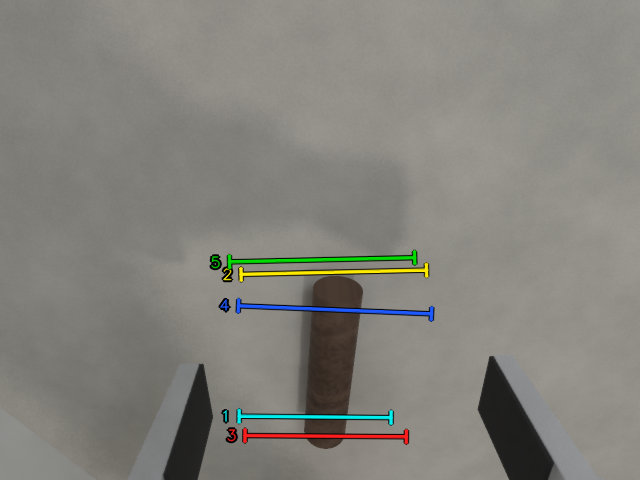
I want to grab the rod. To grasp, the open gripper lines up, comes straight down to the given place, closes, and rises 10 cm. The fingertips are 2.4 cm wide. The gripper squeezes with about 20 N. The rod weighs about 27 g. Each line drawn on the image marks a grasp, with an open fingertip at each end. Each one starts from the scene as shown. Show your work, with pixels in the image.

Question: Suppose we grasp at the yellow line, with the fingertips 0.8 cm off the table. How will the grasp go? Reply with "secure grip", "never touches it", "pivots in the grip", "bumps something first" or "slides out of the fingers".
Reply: Open fingertips: (241, 274) and (426, 270)
Way in: clear.
The fingers overlap it by 1.6 cm from their tips.
Width at the pads: 2.3 cm
Once gripped, the pads press on it head-on.
Weight: about 27 g
Center of mass: (330, 366), 4.8 cm horizontally from the middle of where it's gripped
The pads can hold that.
Answer: secure grip

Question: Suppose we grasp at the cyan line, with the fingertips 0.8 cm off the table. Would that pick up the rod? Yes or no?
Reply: Open fingertips: (239, 416) and (391, 417)
Way in: clear.
The fingers overlap it by 1.6 cm from their tips.
Width at the pads: 2.4 cm
Once gripped, the pads press on it head-on.
Weight: about 27 g
Center of mass: (330, 366), 4.3 cm horizontally from the middle of where it's gripped
The pads can hold that.
Answer: Yes
